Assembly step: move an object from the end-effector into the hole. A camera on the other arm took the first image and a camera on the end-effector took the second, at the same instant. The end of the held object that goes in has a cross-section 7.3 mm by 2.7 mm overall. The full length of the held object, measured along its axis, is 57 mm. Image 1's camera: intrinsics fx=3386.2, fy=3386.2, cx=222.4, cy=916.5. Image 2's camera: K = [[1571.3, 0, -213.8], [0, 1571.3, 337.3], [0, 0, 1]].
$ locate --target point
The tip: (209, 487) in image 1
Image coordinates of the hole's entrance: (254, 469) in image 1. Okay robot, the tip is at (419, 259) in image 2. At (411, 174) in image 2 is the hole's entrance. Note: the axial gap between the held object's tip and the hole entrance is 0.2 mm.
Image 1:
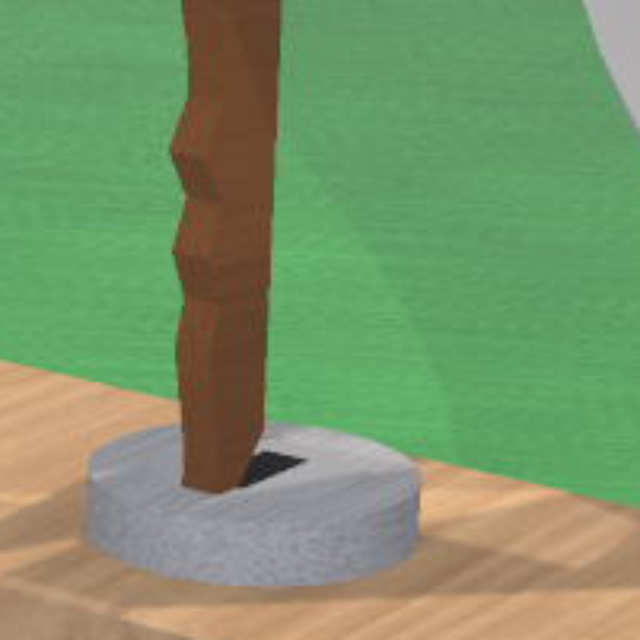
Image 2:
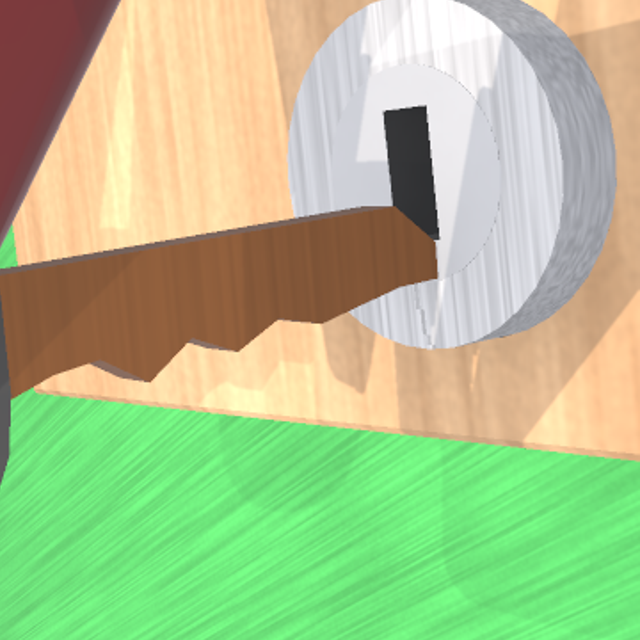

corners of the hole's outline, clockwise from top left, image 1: (196, 479), (265, 450), (310, 460), (241, 490)
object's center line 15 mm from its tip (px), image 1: (218, 251)
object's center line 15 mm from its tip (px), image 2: (222, 297)
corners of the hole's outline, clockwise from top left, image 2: (383, 111), (426, 105), (440, 239), (396, 241)
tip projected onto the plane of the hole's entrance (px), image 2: (421, 259)
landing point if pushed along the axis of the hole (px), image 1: (209, 489)
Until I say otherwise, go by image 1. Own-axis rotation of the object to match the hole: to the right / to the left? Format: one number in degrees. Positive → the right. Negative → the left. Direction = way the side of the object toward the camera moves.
2
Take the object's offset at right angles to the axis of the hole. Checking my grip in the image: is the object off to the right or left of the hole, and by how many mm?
Left, 2.8 mm
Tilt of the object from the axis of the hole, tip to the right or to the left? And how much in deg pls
0°
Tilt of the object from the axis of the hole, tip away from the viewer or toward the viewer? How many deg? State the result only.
0°
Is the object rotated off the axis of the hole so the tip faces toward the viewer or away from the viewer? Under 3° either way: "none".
none
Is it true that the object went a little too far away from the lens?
No
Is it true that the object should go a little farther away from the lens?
Yes
